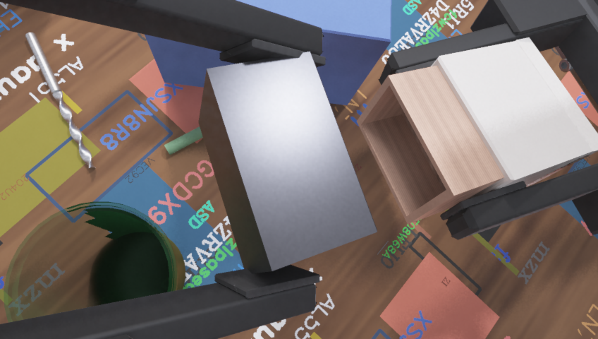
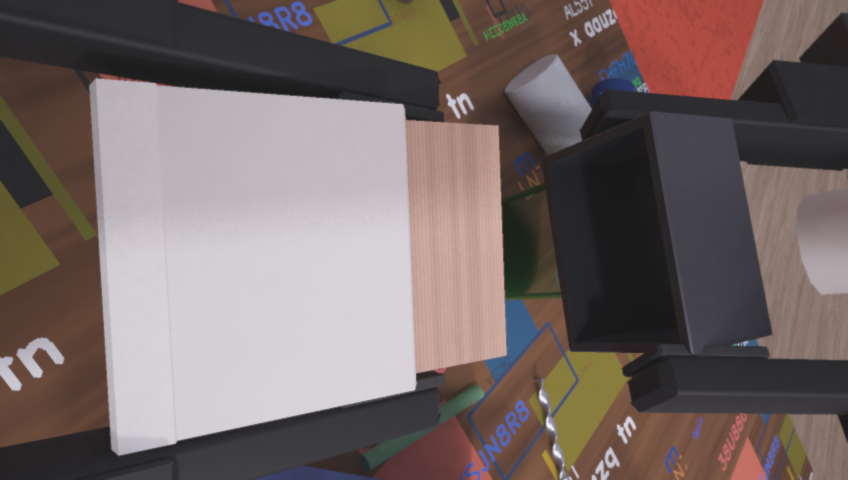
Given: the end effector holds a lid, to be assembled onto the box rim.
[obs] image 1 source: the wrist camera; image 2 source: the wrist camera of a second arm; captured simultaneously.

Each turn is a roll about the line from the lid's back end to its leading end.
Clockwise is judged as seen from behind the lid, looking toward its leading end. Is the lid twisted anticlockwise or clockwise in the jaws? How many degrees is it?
anticlockwise, 17°
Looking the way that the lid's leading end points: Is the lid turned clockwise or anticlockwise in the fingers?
anticlockwise
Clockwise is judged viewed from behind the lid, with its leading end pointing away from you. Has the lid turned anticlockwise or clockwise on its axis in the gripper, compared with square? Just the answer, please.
anticlockwise
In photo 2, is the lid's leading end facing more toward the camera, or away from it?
toward
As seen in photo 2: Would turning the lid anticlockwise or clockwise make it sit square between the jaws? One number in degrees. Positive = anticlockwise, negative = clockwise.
+17
